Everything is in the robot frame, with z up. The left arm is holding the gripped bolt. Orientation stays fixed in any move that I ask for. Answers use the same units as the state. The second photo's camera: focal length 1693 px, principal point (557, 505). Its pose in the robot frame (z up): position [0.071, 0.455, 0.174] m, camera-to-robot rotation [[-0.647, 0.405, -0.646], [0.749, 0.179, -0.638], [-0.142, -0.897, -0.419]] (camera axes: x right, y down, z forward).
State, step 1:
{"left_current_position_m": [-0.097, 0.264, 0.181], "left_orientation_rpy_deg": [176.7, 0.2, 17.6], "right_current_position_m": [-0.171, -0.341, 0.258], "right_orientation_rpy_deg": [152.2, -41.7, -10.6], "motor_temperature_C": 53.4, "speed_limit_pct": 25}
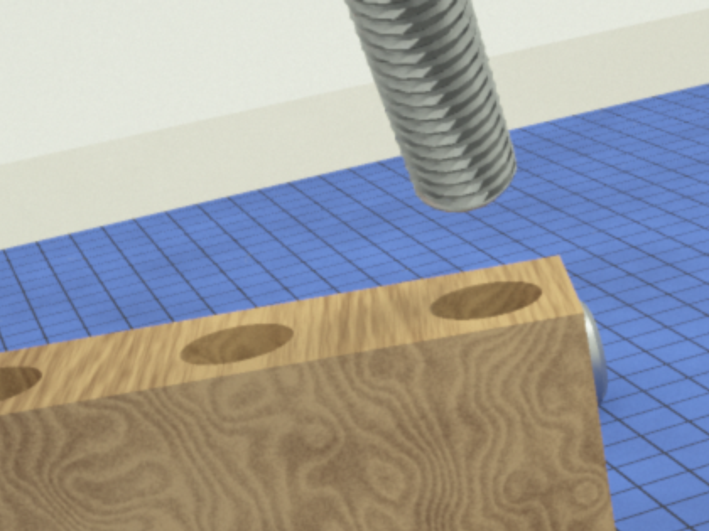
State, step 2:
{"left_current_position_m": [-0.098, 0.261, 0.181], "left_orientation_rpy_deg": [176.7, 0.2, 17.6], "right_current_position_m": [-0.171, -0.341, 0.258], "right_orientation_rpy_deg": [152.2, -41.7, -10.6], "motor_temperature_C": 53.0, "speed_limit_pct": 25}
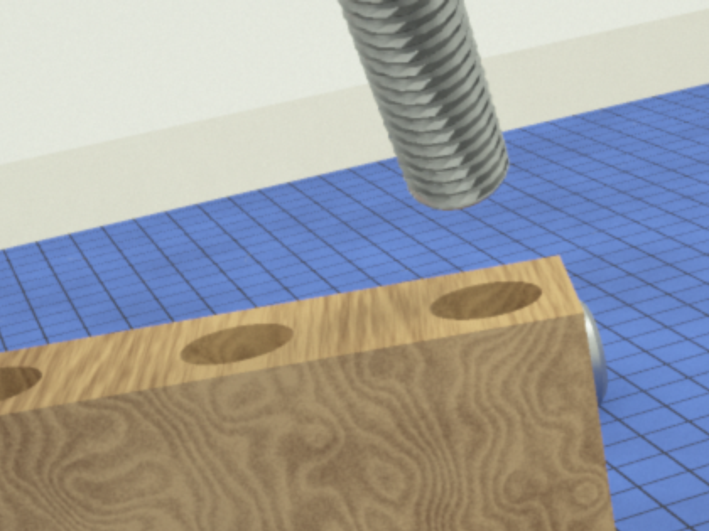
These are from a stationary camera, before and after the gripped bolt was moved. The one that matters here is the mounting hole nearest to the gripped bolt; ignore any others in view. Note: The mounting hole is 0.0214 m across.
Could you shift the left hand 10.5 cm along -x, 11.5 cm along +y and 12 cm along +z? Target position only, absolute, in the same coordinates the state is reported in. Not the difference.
[-0.203, 0.376, 0.301]
